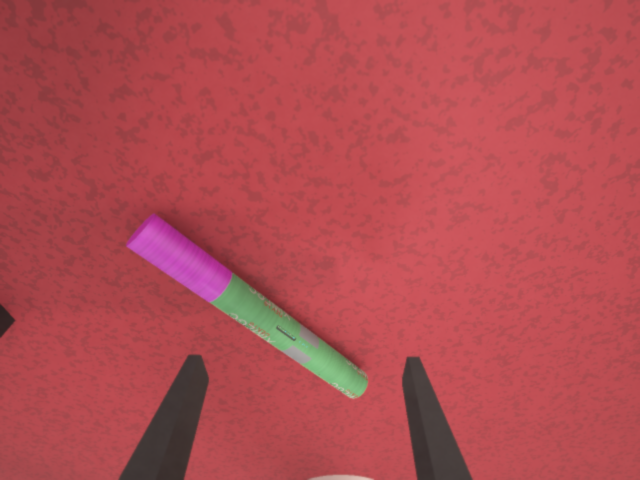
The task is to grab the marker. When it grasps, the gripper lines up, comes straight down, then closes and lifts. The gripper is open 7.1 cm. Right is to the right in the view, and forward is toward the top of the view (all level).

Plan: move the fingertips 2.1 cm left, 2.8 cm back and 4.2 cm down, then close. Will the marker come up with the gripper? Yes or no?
Yes
